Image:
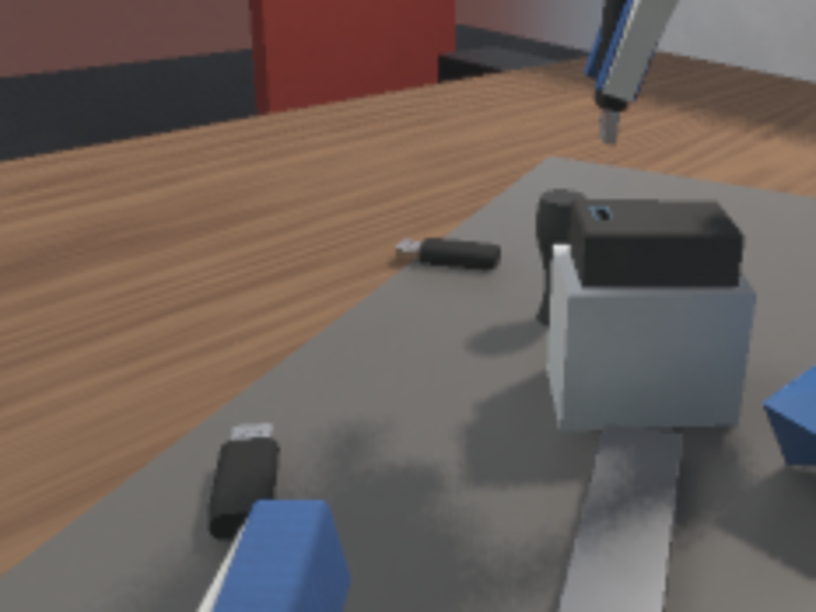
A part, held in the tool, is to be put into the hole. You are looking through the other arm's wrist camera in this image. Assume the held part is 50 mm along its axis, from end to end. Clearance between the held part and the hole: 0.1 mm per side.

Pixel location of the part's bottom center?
(607, 140)
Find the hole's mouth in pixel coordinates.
(601, 213)
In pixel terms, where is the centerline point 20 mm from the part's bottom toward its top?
(613, 82)
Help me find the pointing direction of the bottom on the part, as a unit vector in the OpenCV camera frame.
[-0.11, 0.94, 0.33]
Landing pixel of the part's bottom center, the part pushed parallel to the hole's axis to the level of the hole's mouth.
(601, 213)
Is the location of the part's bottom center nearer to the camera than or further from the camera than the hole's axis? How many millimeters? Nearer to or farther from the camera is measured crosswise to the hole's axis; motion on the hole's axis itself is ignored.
Unclear from this view: probably between 9.0 mm nearer and 6.0 mm further. I'd look again from closer, or from another side.
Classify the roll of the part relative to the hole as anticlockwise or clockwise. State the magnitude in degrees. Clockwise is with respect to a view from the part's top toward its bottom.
Unclear from this view: somewhere between 30 deg clockwise and 17 deg anticlockwise. I'd look again from closer, or from another side.
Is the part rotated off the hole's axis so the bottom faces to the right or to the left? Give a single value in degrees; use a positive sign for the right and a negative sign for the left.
-2
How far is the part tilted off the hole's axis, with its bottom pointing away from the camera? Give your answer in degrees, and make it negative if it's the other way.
-2
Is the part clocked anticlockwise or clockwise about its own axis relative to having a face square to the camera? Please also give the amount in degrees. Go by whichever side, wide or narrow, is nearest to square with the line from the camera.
Hard to tell from this view: probably between 6 deg clockwise and 41 deg anticlockwise. A closer look or another angle would help.
